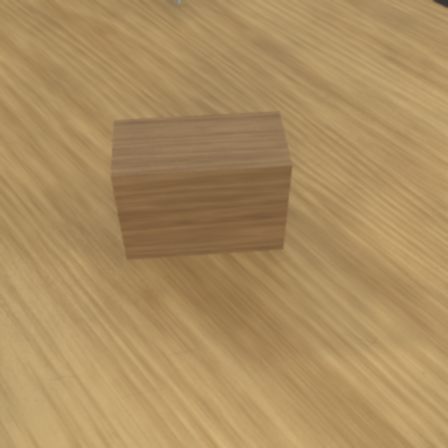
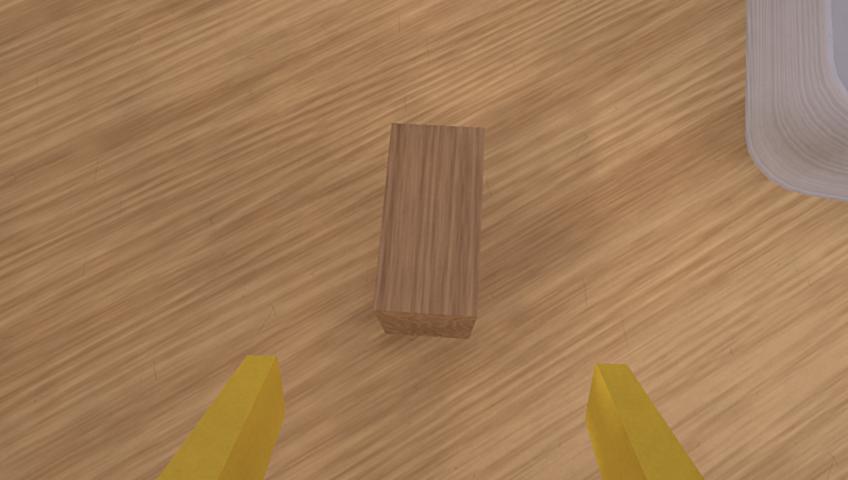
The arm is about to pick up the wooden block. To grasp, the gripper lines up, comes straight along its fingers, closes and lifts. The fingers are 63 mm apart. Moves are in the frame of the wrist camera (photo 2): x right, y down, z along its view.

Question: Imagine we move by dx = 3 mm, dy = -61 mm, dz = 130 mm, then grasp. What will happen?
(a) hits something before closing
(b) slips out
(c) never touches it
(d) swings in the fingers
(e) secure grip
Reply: c

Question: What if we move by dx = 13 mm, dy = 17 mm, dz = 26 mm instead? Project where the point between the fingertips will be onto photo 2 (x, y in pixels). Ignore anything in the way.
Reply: [486, 427]

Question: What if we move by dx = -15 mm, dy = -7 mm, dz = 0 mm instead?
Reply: [362, 352]

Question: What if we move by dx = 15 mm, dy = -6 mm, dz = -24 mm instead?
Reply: [530, 388]

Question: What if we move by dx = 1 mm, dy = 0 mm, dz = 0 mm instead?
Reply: [441, 387]

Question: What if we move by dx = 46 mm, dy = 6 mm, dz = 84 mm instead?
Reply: [557, 341]

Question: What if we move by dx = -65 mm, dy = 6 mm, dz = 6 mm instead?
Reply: [131, 409]

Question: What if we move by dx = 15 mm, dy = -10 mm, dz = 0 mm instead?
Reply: [509, 340]
